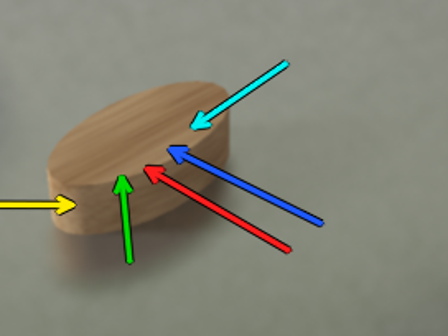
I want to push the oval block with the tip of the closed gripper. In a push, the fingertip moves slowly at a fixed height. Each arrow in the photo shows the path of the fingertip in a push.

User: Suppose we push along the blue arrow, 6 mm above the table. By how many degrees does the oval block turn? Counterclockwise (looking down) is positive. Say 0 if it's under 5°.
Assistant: 32
